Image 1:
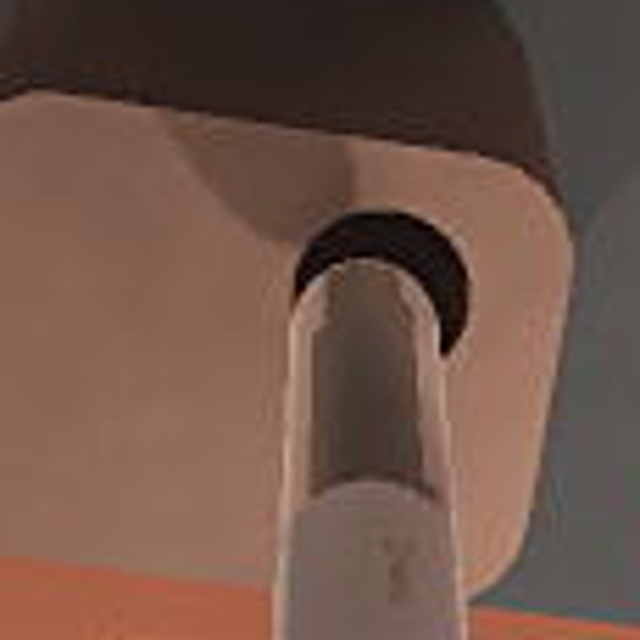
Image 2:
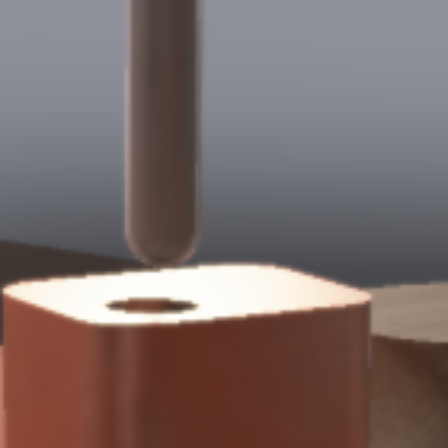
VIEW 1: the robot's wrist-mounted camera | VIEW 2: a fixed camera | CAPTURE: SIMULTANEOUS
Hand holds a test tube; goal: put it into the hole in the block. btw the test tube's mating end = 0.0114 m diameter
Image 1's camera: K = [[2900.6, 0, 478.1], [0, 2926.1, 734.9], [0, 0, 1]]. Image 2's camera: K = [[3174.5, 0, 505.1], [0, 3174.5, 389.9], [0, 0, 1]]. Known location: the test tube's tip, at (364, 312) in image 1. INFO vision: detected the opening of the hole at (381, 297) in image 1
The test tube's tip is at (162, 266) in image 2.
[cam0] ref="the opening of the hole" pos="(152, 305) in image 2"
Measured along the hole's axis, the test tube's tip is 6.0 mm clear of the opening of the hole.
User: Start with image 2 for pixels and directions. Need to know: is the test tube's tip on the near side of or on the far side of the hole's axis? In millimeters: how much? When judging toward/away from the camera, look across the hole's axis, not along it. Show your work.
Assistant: Image 2: tip at (162, 266), hole at (152, 305)
Image 1: tip at (364, 312), hole at (381, 297)
Let g be the gap along the axis, d the offset away from image 2's camera, and s the offset to the right in image 2
s ≈ 1.6 mm
In image 2 it looks 6.0 mm out along the axis: 0.98 g + 0.18 d = 6.0
In image 1 it looks 1.1 mm out along the axis: 0.31 g + 0.73 d - 0.61 s = 1.1
Solving: g = 6.1 mm, d = 0.3 mm
Answer: far side, 0.3 mm
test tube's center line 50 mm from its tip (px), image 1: (369, 565)
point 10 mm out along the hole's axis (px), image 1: (382, 338)
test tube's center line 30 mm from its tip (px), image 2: (164, 68)
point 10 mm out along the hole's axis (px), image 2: (152, 240)
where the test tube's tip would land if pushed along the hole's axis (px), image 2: (162, 305)
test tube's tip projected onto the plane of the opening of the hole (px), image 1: (363, 288)

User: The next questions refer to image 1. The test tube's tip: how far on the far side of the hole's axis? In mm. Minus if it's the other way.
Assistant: -0.8

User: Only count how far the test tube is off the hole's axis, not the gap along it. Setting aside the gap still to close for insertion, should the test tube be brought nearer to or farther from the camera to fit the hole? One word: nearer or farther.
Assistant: farther

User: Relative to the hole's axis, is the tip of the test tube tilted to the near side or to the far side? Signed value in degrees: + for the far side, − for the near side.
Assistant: 0

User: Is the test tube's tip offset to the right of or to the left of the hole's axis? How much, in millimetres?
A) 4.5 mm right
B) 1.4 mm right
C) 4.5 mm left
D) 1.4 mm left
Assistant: D

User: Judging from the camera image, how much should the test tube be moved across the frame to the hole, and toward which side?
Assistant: 1.4 mm toward the right
